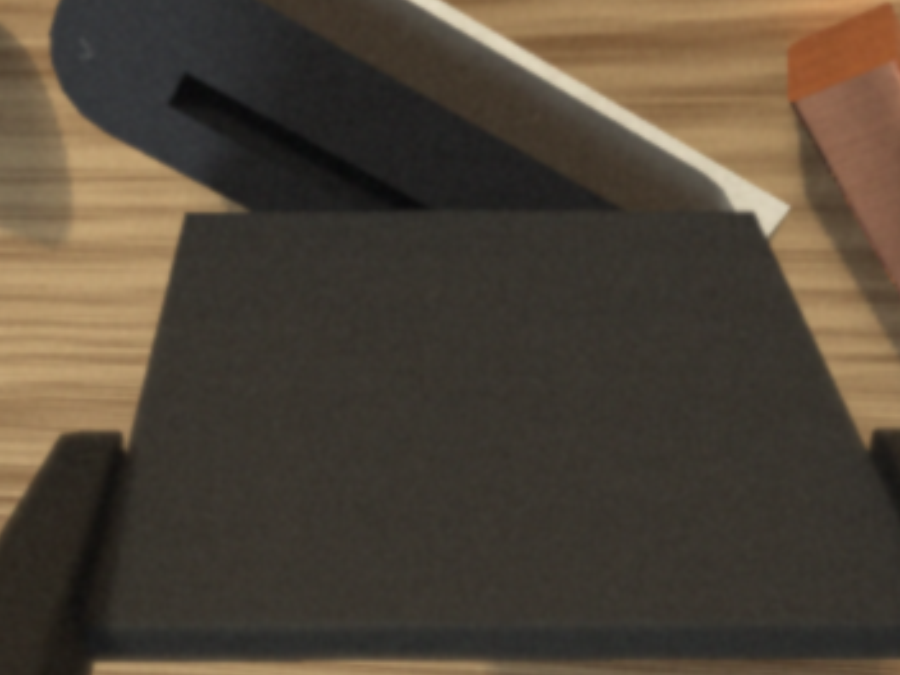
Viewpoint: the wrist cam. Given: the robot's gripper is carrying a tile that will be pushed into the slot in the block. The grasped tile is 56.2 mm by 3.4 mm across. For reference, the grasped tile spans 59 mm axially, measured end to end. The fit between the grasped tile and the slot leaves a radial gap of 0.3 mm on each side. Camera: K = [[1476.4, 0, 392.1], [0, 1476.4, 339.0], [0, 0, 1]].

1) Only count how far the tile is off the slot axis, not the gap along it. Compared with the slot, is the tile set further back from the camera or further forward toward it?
Further forward

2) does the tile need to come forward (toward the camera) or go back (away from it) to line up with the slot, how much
back, 1.2 mm
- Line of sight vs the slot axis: 25°

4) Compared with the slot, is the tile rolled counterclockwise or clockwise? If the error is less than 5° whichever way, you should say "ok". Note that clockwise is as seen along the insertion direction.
Counterclockwise

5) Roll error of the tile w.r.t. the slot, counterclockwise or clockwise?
Counterclockwise
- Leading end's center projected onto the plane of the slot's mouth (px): (469, 217)
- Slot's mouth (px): (427, 226)

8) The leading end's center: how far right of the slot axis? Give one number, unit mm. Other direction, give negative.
4.2
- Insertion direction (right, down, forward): [0.05, -0.50, 0.87]
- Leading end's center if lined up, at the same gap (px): (426, 235)

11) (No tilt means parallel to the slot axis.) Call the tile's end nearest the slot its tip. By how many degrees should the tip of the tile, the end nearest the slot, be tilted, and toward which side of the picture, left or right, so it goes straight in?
4° to the right

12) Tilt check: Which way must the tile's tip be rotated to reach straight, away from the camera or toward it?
The tip must be rotated 2° away from the camera.

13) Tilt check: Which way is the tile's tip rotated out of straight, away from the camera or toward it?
The tip is rotated 2° toward the camera.
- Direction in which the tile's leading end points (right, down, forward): [-0.01, -0.53, 0.85]
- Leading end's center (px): (469, 225)
